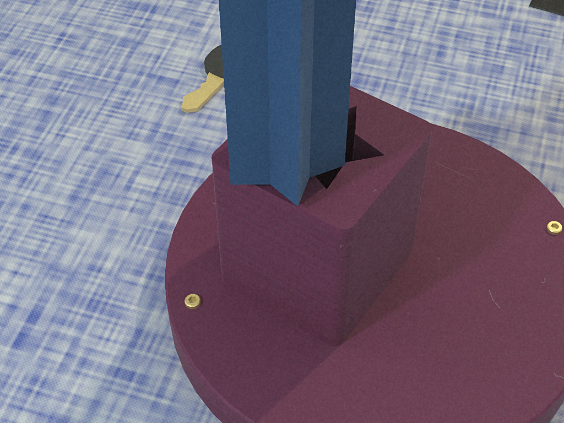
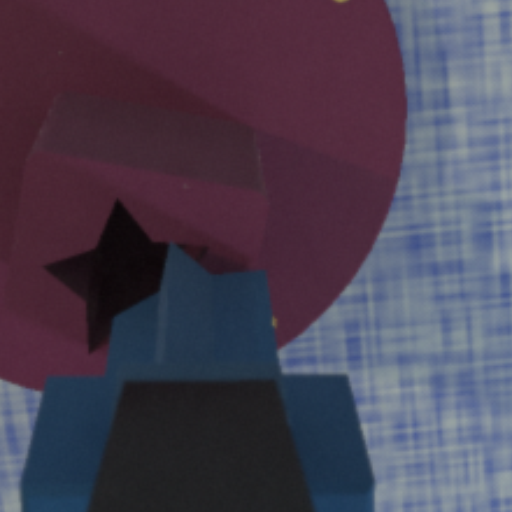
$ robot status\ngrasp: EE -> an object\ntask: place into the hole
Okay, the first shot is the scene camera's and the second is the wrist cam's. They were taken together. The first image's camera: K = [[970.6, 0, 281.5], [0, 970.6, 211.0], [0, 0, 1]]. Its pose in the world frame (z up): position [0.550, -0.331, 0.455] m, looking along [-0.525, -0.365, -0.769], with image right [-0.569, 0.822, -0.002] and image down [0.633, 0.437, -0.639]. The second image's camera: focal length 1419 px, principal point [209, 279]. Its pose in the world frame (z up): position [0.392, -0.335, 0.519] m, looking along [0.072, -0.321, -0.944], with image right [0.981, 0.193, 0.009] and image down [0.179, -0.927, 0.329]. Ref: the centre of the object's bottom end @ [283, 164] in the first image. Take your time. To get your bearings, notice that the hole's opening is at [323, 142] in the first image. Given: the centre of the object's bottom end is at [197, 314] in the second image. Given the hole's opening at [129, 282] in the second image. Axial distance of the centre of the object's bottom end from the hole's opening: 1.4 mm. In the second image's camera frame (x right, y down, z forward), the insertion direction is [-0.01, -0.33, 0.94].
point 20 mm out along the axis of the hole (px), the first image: [325, 86]
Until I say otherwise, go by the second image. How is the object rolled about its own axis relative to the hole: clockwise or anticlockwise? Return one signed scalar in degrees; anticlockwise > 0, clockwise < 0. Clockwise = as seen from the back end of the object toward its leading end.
+11.4
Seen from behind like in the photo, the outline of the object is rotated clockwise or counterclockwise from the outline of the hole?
counterclockwise
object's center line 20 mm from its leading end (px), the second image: [197, 355]
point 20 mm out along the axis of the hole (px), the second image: [124, 320]
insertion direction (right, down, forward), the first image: [0.00, 0.64, 0.77]
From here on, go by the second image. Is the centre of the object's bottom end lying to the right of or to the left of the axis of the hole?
right
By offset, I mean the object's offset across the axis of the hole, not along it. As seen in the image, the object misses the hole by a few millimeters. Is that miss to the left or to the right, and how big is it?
To the right, 13 mm
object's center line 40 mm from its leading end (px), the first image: [283, 45]
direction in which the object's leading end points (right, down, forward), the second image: [-0.01, -0.33, 0.94]
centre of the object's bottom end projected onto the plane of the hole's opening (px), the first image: [283, 167]
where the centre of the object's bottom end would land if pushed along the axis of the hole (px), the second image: [197, 312]
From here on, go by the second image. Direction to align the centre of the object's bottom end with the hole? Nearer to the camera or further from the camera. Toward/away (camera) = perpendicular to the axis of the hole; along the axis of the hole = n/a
nearer
